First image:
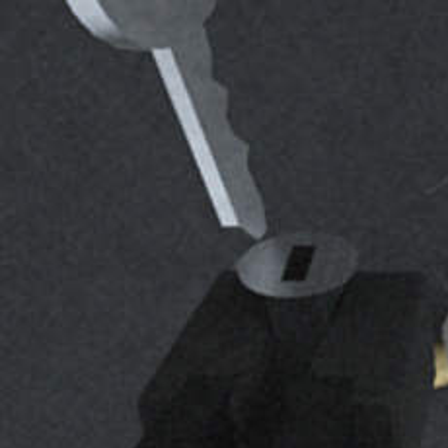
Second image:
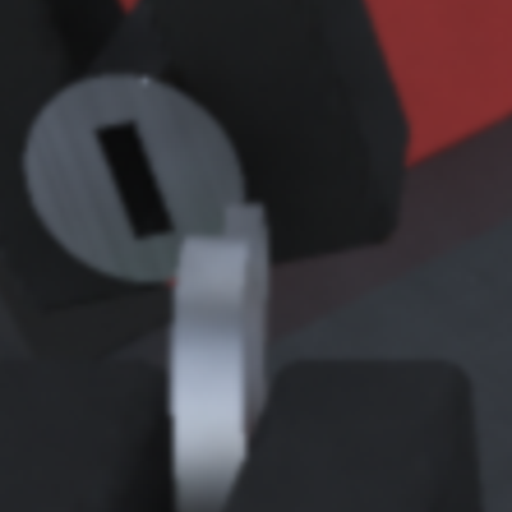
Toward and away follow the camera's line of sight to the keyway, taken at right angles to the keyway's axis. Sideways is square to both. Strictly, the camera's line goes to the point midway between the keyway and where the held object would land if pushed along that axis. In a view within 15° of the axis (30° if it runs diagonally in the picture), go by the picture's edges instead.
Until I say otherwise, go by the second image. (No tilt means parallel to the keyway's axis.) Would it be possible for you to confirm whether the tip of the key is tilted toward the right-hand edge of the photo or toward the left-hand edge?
It is tilted toward the left-hand edge.

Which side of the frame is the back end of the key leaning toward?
Right

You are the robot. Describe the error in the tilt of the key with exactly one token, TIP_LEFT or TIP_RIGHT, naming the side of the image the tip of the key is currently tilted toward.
TIP_LEFT

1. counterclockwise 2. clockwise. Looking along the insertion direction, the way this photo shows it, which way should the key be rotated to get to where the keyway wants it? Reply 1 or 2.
1

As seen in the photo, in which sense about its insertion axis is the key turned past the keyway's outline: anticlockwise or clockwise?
clockwise

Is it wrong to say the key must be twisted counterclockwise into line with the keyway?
No

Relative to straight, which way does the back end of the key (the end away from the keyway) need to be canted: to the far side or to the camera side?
Far side

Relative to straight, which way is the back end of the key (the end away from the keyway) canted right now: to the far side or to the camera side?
Camera side

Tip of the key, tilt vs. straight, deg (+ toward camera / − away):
-6°

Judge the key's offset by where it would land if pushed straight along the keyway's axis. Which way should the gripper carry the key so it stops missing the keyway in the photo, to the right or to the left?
It should carry it to the left.
